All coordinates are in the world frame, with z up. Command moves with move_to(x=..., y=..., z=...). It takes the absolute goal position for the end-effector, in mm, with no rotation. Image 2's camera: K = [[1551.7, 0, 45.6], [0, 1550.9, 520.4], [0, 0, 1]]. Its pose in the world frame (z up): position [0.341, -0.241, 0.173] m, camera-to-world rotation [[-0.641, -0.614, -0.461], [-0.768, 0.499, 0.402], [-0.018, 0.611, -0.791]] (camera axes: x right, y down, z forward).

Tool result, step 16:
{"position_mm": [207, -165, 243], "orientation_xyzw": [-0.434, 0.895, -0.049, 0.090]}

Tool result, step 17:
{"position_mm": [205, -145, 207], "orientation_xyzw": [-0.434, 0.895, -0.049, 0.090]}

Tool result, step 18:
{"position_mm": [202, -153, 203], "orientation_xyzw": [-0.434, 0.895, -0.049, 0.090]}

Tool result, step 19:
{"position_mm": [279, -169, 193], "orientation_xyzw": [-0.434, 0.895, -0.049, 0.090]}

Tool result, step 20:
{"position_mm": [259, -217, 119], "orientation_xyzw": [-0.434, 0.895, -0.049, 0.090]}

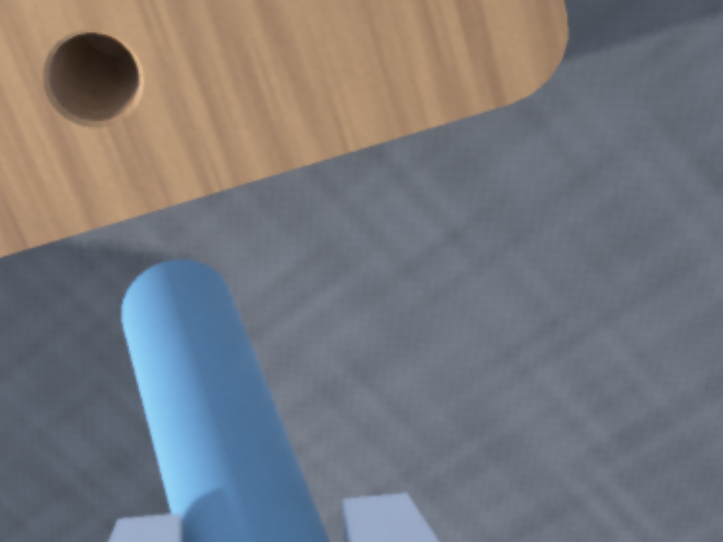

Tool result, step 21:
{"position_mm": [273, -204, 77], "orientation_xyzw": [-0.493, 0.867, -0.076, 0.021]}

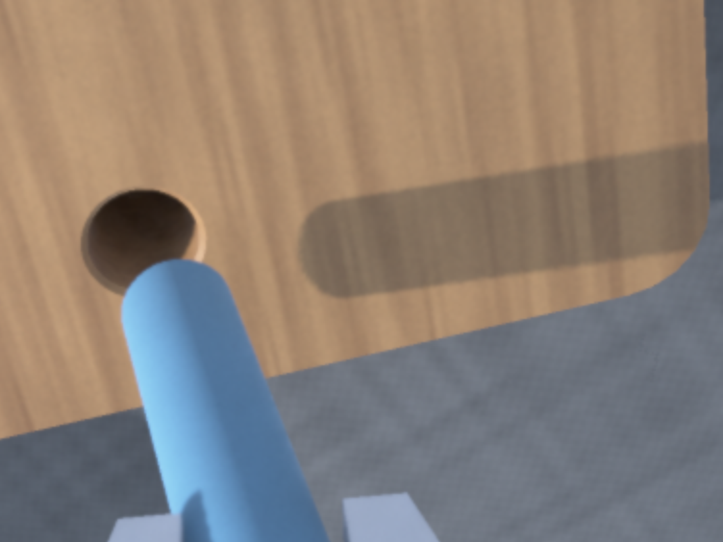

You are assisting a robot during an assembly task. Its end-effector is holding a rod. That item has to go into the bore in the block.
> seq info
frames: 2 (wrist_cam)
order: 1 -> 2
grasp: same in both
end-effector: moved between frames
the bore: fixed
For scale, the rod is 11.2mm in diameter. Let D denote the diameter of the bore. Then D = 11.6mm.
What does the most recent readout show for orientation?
[-0.493, 0.867, -0.076, 0.021]
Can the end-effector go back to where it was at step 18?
move_to(x=202, y=-153, z=203)
